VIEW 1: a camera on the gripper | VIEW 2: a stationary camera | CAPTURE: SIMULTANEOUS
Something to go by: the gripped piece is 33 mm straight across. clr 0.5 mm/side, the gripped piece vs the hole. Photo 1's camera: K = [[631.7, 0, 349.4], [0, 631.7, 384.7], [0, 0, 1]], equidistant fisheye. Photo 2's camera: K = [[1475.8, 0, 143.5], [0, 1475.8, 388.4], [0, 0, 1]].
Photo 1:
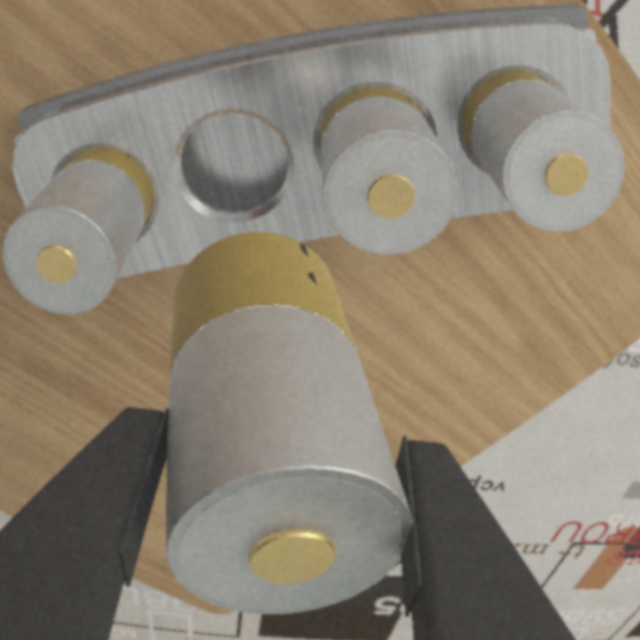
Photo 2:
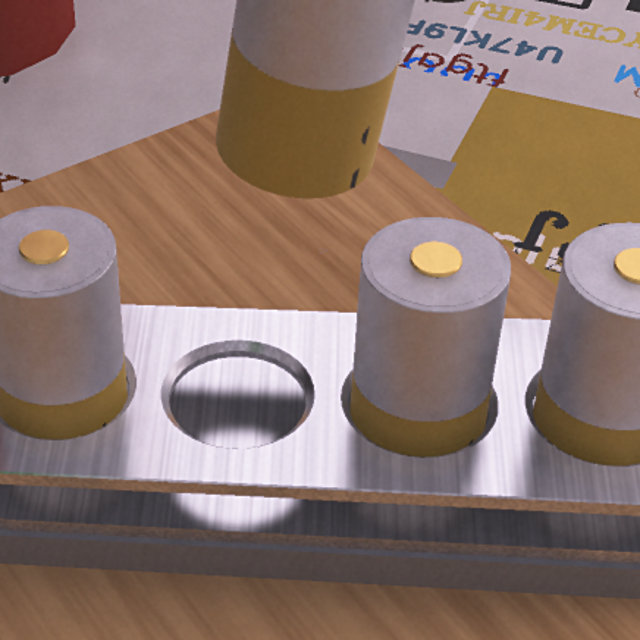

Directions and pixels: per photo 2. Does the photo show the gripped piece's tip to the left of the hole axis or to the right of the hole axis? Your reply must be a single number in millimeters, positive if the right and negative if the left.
12.0
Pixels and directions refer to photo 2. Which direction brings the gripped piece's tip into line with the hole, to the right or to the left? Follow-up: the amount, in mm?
Left, 12.0 mm
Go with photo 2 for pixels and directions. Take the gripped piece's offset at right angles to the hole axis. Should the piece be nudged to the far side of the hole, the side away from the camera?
Yes
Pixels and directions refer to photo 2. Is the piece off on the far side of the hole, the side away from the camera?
No
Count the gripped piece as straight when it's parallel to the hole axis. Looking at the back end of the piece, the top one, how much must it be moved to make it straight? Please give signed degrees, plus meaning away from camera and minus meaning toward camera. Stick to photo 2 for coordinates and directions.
+2°
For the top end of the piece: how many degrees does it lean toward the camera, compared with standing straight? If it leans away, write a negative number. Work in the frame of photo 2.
+2°
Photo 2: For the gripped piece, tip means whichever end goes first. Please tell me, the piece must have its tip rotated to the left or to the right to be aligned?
To the right.
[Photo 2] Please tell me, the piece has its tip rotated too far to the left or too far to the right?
Too far to the left.
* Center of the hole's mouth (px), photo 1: [232, 167]
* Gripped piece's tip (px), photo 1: [254, 303]
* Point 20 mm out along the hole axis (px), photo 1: [224, 191]
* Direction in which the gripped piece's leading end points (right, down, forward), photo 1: [-0.19, -0.63, 0.75]
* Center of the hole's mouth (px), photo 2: [237, 392]
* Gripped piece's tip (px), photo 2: [294, 148]
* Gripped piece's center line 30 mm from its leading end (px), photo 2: [319, 24]
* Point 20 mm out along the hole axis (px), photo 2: [237, 332]
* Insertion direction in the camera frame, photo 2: [0.05, 0.71, 0.70]
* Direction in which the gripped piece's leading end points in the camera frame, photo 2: [-0.09, 0.67, 0.74]
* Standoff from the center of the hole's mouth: 76.8 mm
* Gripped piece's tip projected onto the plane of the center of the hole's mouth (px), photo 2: [286, 407]
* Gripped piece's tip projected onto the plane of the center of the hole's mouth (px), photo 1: [274, 172]
